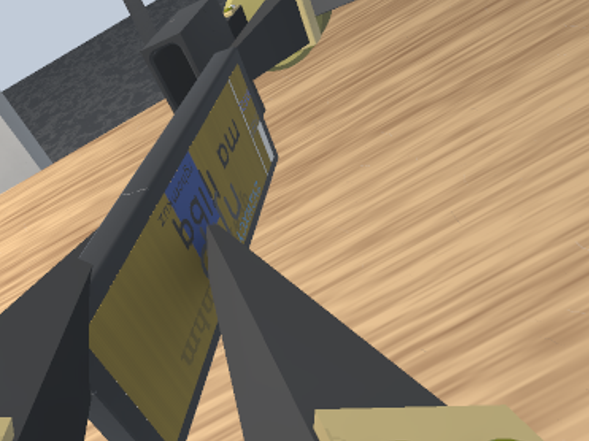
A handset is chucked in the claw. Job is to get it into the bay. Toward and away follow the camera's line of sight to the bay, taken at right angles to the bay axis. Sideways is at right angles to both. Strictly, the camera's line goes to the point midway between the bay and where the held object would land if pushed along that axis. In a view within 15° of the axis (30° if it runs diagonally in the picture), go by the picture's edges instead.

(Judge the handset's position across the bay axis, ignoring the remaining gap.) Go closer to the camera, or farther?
Farther.
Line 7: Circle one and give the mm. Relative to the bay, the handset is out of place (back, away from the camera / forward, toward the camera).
Forward, toward the camera, 12 mm
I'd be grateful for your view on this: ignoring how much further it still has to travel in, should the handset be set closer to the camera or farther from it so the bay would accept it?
farther
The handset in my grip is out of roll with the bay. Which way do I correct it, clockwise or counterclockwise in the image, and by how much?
Counterclockwise, by 3.0°.
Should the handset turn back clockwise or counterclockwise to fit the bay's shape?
counterclockwise
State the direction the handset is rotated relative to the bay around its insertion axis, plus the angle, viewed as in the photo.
clockwise, 3.0°
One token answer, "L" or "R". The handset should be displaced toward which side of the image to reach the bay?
L
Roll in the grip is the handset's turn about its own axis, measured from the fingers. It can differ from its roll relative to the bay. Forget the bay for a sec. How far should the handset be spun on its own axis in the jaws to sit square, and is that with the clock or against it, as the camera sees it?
26.6 degrees with the clock
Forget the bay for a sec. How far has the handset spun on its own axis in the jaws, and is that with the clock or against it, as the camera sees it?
26.6 degrees against the clock
